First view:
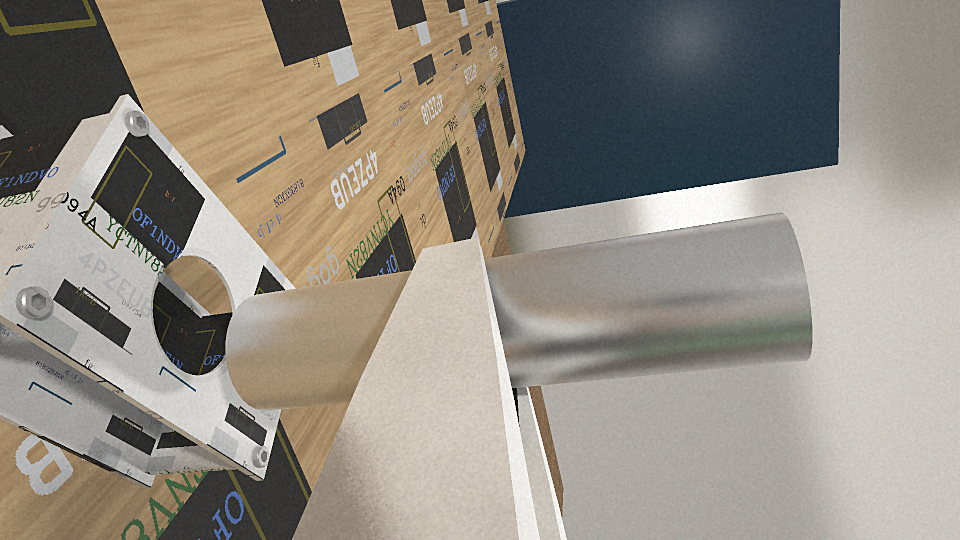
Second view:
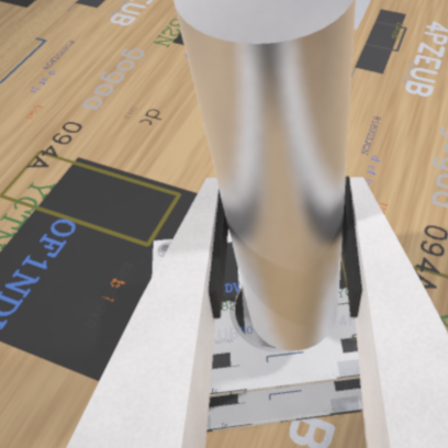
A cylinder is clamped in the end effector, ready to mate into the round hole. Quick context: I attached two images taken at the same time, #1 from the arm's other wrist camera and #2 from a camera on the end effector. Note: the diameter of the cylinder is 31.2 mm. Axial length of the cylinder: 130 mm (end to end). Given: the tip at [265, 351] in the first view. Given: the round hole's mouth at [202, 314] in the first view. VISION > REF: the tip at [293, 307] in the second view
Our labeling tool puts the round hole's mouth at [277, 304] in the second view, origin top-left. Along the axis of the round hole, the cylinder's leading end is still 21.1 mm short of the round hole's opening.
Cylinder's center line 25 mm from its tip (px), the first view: [347, 341]
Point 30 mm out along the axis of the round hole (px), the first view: [296, 301]
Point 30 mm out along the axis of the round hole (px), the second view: [276, 265]
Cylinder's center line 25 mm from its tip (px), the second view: [290, 274]
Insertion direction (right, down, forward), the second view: [0.00, 0.65, 0.76]
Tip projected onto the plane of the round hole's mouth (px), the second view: [293, 332]
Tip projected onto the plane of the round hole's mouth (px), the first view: [198, 359]
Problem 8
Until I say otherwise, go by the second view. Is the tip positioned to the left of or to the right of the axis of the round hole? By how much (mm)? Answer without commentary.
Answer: 6.0 mm right
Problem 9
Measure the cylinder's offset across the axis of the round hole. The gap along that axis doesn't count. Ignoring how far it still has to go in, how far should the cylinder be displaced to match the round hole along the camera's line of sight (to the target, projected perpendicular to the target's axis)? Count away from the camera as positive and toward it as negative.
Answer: +11.6 mm
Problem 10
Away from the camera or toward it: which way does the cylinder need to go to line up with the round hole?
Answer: away
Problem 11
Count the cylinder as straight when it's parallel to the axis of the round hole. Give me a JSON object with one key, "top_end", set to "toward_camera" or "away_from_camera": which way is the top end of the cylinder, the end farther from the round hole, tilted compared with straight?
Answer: {"top_end": "toward_camera"}
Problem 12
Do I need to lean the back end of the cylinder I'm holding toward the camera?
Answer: No.
